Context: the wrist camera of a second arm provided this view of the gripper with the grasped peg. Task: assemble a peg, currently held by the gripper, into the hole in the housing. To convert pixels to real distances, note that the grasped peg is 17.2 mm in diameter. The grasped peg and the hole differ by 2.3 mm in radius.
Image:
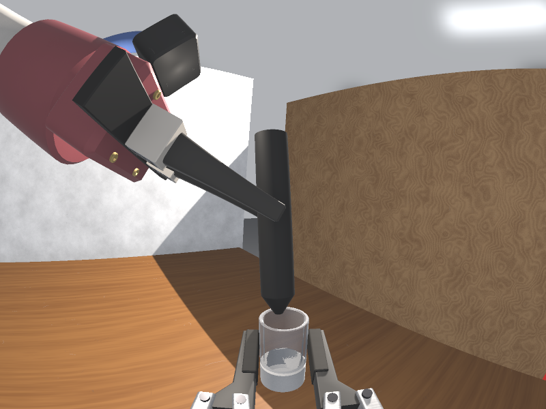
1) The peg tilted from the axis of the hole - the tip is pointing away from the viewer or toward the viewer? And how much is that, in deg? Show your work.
If it were straight, the peg would be seen about 61° from end-on
It's seen about 71° from end-on
Its back end leans 71 - 61 = 10° away from the viewer, so its tip points toward the viewer
Answer: Toward, 10°
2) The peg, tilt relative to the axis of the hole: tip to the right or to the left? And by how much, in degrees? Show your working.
Tip at (278, 313)
50 mm back along its center line: (274, 216)
If it were straight, that would be at (279, 217)
The difference has a component of 5.1 px to the left
At about 2.08 px/mm, that's 5.1 / 2.08 = 2.5 mm
Its back end leans asin(2.5 / 50) = 3° that way, so its tip points to the right
Answer: Right, 3°
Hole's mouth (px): (283, 317)
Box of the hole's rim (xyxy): [262, 308, 304, 328]
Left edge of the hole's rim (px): (262, 317)
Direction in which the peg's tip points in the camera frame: [0.04, 1.00, -0.07]
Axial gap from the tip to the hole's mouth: 3.1 mm
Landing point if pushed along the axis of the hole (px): (278, 318)
